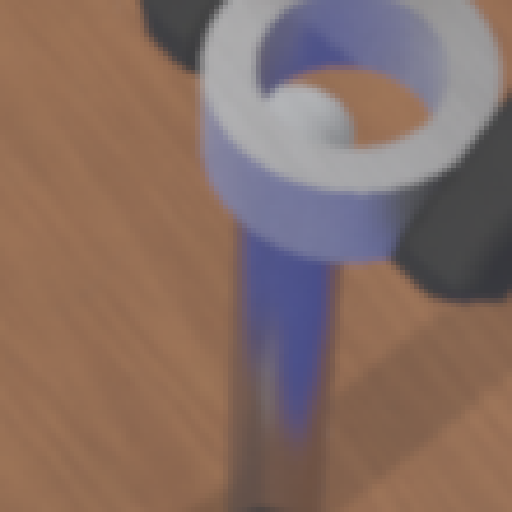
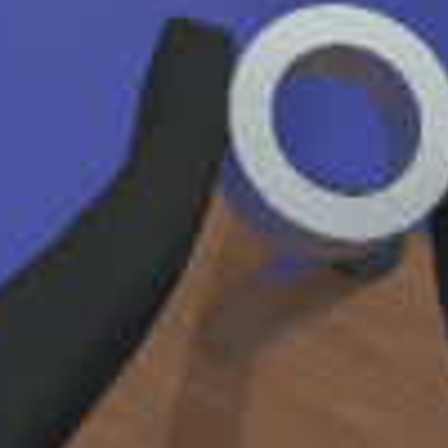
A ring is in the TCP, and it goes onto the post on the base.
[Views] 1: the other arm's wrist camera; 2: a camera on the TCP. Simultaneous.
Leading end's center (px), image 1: (346, 143)
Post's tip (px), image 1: (294, 134)
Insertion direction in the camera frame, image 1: [-0.08, 0.52, 0.85]
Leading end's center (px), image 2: (317, 146)
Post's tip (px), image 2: (362, 234)
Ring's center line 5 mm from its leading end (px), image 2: (333, 131)
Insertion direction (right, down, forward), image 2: [-0.22, 0.41, 0.89]
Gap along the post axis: 11.1 mm
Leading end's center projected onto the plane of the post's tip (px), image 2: (286, 177)
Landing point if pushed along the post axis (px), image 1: (339, 228)
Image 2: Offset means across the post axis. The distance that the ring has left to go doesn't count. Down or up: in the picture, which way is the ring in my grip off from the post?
up
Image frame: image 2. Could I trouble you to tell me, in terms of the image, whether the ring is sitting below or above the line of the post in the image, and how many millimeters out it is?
Above, 5.3 mm
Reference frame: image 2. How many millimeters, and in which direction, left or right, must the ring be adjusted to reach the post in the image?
7.5 mm, right
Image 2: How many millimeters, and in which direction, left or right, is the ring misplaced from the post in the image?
7.5 mm, left
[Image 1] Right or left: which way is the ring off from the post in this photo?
It's off to the right.
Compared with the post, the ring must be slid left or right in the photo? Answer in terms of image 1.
Left
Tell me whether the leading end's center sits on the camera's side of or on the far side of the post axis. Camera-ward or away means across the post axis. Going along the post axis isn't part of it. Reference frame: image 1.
Camera's side
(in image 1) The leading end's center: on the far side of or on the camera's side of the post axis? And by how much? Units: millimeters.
8.4 mm to the camera's side
